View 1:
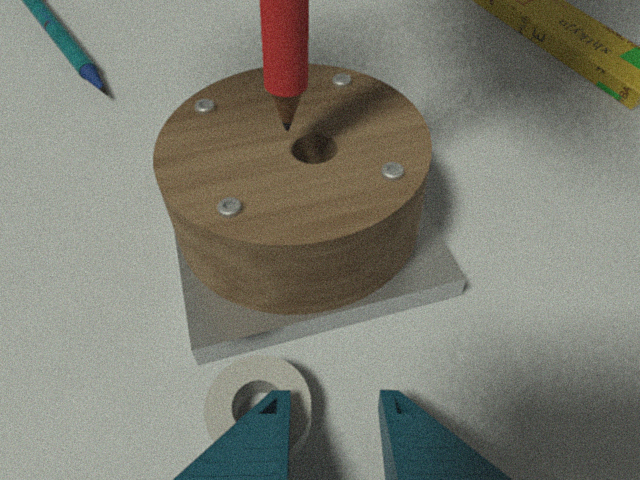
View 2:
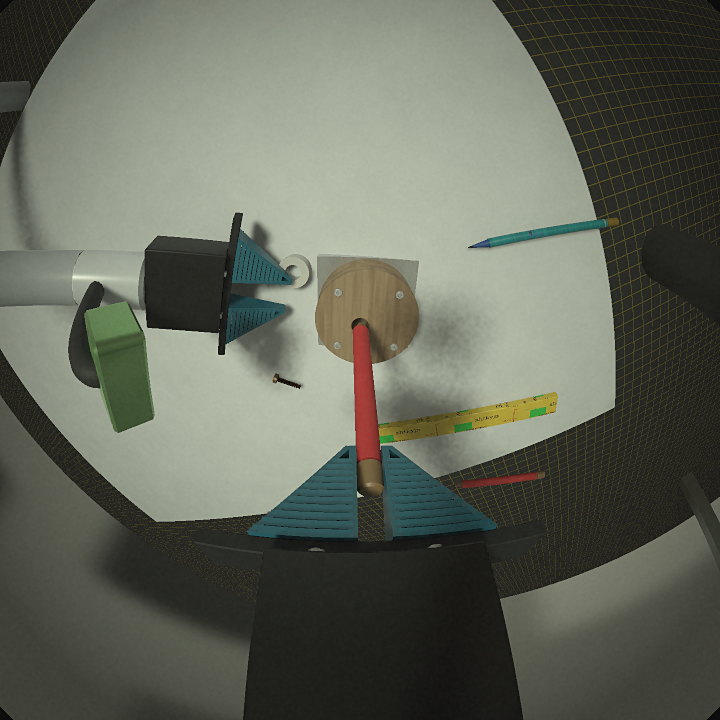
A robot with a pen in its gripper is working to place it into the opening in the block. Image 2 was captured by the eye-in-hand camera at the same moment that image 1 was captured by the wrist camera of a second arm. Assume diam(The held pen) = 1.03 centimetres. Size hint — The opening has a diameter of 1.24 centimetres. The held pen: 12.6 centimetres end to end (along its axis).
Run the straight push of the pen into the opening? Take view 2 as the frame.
No. Tilt the pen's rear end 4° toward the camera, pivoting on its leading end. Shift the pen 7.0 mm away from the camera. Then guide it straight in.
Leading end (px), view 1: [287, 130]
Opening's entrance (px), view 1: [314, 146]
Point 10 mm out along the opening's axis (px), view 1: [313, 115]
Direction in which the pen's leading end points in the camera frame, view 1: [-0.03, 0.67, 0.74]
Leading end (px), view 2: [360, 322]
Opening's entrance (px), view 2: [360, 326]
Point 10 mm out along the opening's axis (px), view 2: [360, 332]
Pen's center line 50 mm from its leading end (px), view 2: [362, 366]
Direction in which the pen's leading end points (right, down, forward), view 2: [-0.03, -0.59, 0.81]
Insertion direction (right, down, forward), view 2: [-0.02, -0.54, 0.84]
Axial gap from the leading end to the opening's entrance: 7.7 mm
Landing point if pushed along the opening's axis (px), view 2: [359, 317]
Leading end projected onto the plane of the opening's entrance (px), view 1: [289, 153]

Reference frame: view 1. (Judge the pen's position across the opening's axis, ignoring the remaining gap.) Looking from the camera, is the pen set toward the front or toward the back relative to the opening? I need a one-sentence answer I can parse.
It is set toward the front.

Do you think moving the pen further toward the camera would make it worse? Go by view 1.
Yes

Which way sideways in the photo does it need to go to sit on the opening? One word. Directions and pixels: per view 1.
right

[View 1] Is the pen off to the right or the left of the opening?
It's off to the left.
